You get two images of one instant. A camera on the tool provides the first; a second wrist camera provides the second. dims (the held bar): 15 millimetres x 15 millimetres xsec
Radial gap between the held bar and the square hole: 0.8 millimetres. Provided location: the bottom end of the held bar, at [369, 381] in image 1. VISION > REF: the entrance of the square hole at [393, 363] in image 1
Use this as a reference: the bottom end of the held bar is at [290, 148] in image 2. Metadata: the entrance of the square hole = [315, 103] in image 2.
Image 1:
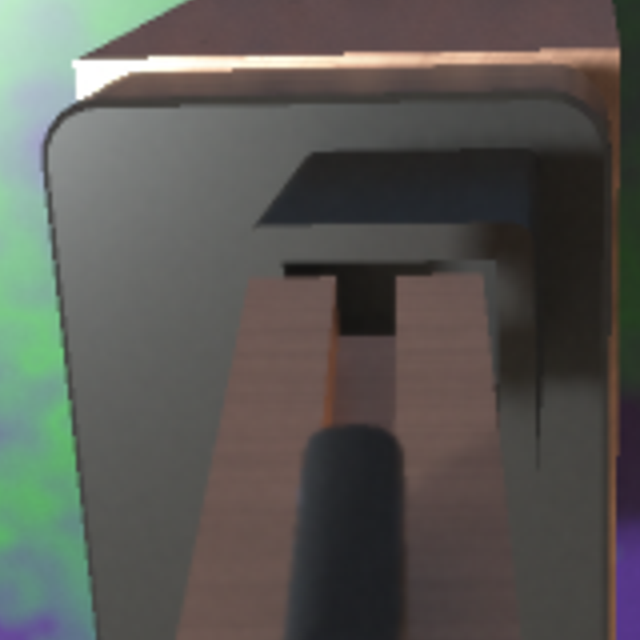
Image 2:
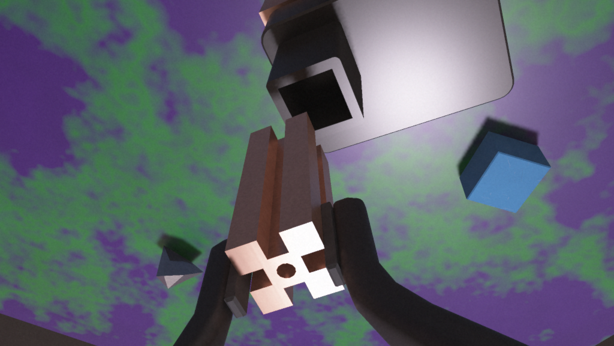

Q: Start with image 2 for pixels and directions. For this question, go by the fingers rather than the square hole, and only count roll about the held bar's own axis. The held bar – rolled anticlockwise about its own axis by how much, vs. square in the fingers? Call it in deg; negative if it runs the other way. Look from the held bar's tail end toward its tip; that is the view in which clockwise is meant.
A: 0
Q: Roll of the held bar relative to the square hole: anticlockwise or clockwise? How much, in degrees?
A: 1° clockwise
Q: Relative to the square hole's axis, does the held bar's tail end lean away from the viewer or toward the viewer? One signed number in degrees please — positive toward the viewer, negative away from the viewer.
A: +8
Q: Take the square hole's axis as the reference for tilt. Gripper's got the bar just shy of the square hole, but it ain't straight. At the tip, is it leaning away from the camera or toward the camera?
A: Away
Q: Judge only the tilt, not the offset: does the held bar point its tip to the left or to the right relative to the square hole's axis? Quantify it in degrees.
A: 4° left
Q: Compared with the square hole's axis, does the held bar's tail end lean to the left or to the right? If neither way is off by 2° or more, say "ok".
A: Right
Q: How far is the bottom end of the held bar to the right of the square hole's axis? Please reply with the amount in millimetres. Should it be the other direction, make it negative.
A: -5.2
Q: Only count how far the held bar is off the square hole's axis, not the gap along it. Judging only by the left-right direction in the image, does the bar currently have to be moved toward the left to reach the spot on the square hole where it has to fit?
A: No
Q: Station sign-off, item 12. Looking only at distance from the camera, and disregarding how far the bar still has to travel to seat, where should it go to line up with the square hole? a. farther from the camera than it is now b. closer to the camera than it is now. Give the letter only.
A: b
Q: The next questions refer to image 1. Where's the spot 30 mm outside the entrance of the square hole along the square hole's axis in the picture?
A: [345, 509]
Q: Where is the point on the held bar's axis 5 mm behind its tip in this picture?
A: [368, 415]
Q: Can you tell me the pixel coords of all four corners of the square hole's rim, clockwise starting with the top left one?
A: [282, 262], [496, 260], [499, 461], [295, 462]
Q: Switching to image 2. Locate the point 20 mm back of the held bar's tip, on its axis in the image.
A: [288, 188]
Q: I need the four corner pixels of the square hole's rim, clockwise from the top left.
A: [277, 88], [332, 68], [352, 118], [301, 135]
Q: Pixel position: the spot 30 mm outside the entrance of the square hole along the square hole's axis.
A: [309, 163]
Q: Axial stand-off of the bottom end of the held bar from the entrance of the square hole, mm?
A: 21.3 mm
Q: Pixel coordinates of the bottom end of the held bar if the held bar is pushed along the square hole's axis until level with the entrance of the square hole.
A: [297, 107]
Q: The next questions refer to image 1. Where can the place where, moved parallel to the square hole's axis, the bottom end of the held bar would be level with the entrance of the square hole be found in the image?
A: [400, 295]
